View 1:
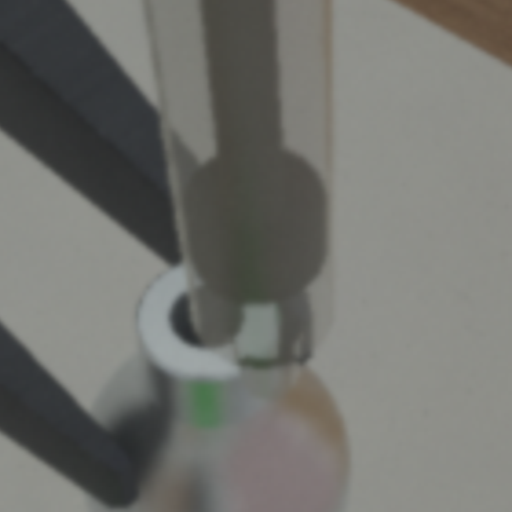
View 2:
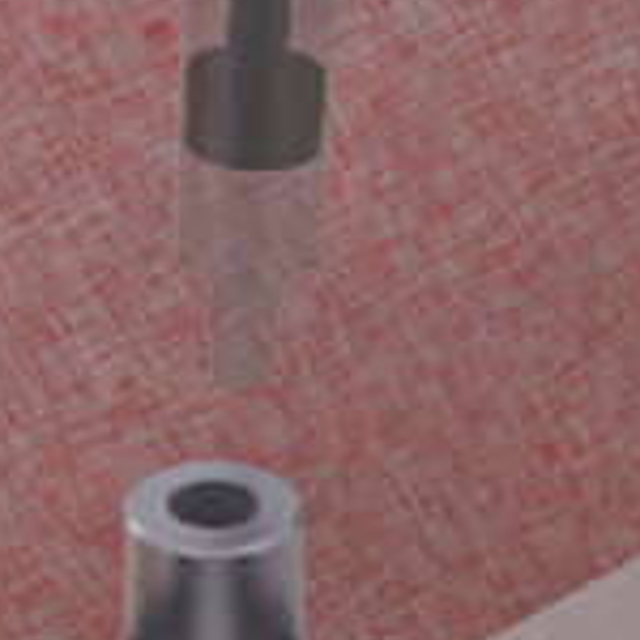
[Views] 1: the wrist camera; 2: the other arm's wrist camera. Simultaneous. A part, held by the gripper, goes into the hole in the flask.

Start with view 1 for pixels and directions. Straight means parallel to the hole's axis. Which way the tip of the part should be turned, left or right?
It should be turned to the left.

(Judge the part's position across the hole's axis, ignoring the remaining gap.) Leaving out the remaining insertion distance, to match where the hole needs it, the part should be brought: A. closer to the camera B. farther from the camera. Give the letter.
B

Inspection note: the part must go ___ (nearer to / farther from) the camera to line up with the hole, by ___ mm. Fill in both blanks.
Farther from, 9.0 mm

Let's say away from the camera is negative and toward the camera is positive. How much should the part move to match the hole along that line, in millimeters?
-9.0 mm

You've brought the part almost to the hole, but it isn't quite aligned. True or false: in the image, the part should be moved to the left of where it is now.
True

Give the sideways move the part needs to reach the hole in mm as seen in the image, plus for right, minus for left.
-5.3 mm
